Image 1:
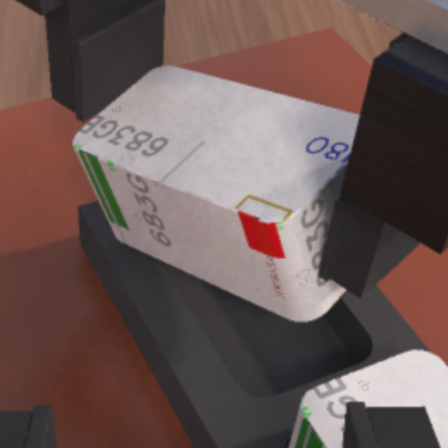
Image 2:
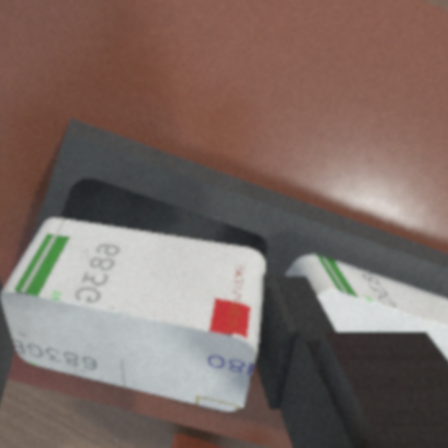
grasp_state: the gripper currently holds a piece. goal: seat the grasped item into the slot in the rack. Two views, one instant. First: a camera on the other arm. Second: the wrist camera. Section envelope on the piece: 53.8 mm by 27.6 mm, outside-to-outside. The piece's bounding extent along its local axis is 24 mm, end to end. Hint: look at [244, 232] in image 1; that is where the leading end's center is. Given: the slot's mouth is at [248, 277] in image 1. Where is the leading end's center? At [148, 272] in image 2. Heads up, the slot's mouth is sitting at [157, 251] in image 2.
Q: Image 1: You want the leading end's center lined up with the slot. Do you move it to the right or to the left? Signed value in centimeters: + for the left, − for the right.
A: -0.21
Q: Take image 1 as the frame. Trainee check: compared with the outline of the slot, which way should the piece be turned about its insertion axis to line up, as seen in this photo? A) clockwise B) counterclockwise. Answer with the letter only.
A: A
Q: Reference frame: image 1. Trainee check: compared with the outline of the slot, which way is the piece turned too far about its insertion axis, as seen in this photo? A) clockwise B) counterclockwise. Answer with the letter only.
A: B
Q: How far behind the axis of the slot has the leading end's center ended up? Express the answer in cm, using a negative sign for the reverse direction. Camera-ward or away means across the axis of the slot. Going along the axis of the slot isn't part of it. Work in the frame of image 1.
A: 0.22
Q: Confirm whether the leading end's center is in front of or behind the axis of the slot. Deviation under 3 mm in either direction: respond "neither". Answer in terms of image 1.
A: neither
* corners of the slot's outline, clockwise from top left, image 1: [127, 209], [246, 174], [384, 353], [250, 405]
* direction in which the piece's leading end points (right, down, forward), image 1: [0.29, 0.64, 0.71]
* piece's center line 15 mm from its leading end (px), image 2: [132, 319]
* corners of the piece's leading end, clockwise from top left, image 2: [40, 215], [268, 250], [251, 328], [56, 290]
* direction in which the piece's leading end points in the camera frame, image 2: [0.29, -0.65, 0.70]
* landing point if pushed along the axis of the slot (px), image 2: [146, 250]
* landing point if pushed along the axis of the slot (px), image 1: [238, 268]
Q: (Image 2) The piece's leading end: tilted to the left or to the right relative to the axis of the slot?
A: right
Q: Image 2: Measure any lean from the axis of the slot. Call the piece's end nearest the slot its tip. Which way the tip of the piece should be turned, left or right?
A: It should be turned to the left.
